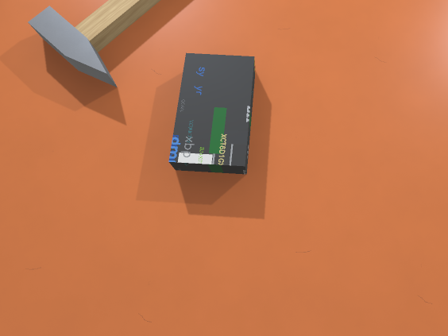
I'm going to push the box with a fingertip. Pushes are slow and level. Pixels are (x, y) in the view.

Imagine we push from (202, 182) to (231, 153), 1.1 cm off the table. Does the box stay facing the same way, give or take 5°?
No.
